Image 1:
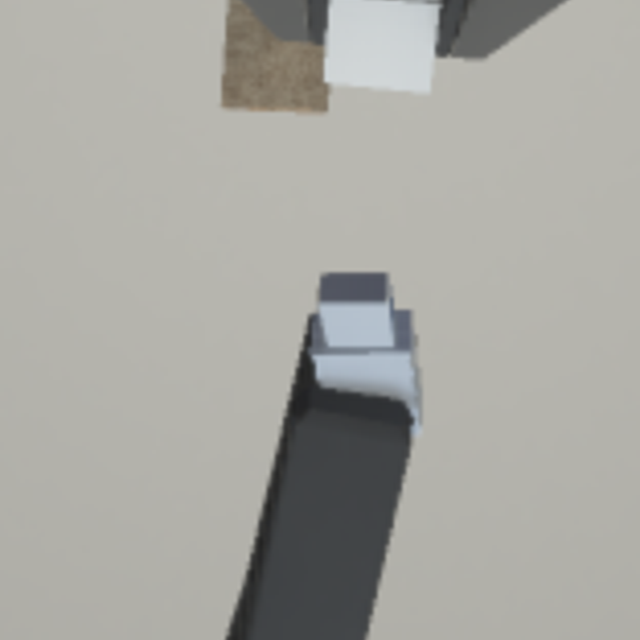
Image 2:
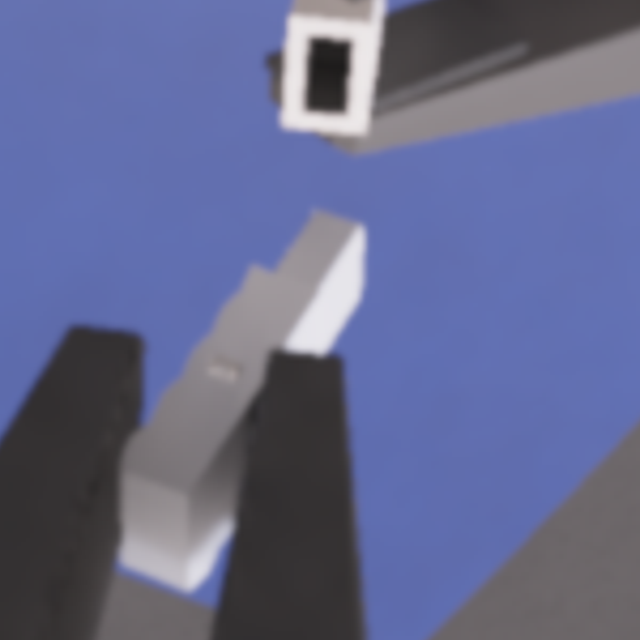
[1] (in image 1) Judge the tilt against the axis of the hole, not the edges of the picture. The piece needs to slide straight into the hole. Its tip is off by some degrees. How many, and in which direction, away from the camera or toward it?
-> 19 degrees, toward the camera.
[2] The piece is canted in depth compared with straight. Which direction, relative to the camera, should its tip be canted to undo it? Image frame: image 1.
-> Away from the camera
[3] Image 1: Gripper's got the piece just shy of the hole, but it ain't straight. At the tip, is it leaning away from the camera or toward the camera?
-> Toward
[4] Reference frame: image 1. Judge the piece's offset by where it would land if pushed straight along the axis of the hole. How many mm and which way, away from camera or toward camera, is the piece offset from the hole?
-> 3.3 mm toward the camera.
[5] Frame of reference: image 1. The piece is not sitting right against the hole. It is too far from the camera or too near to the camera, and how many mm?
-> Too near to the camera, by 3.3 mm.
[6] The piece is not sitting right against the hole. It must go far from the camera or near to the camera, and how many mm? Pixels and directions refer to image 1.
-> Far from the camera, by 3.3 mm.
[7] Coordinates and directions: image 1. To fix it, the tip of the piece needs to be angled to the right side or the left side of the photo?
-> It needs to be angled to the right side.
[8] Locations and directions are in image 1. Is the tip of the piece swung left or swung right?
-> It's swung left.
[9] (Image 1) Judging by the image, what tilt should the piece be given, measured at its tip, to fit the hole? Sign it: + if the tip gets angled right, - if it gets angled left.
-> 9°
